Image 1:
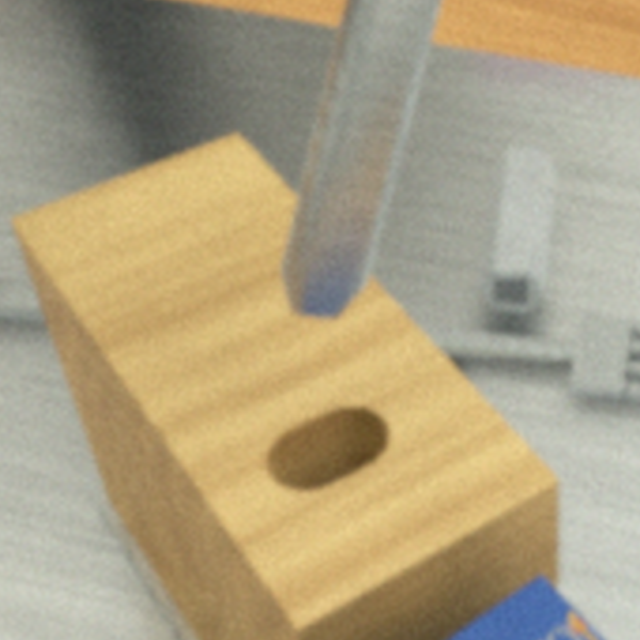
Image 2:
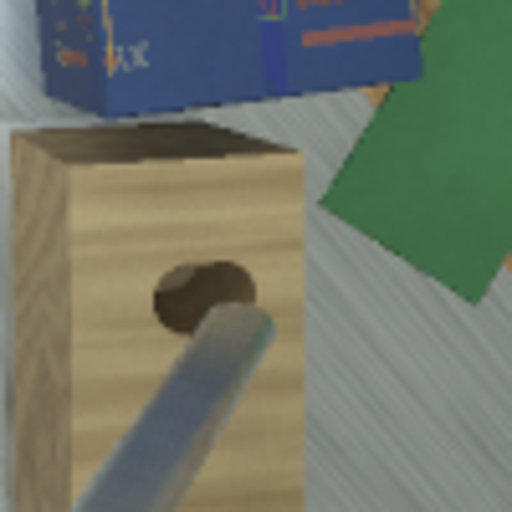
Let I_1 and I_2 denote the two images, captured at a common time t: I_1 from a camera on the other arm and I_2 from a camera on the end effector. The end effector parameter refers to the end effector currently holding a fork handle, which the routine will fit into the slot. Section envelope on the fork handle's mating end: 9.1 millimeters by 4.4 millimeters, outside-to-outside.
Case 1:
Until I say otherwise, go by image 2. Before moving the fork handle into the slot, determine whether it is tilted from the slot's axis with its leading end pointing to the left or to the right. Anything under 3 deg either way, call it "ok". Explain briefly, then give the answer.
Leading end at (247, 314)
50 mm back along its center line: (140, 484)
If it were straight, that would be at (378, 404)
The difference has a component of 220.1 px to the left
At about 9.87 px/mm, that's 220.1 / 9.87 = 22.3 mm
Its tail end leans asin(22.3 / 50) = 26° that way, so its leading end points to the right
Answer: right
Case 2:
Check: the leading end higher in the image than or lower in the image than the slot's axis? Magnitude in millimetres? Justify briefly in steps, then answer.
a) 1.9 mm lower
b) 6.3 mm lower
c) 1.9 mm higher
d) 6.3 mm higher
Leading end at (247, 314), slot at (204, 298)
Gap along the axis ≈ 23.1 mm
Pushed straight in, it lands at (203, 284)
Its miss has a component of 13.5 px toward the top of the picture
Scale that way ≈ 7.15 px/mm
Offset = 13.5 / 7.15 = 1.9 mm
Answer: c
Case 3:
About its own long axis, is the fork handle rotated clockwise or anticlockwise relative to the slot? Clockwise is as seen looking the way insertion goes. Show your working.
Across its leading end, its midline runs from (226, 309) to (268, 319)
Matched to the slot, that would run from (226, 313) to (268, 315)
So it's rolled about 12° clockwise
Answer: clockwise
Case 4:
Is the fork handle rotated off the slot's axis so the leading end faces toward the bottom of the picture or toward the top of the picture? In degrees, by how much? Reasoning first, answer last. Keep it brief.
Leading end at (247, 314)
50 mm back along its center line: (140, 484)
If it were straight, that would be at (378, 404)
The difference has a component of 80.3 px toward the bottom of the picture
At about 9.74 px/mm, that's 80.3 / 9.74 = 8.2 mm
Its tail end leans asin(8.2 / 50) = 9° that way, so its leading end points toward the top of the picture
Answer: up, 9 deg
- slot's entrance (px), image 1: (328, 447)
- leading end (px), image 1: (315, 311)
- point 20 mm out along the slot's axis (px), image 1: (308, 323)
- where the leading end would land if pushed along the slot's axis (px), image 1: (338, 457)
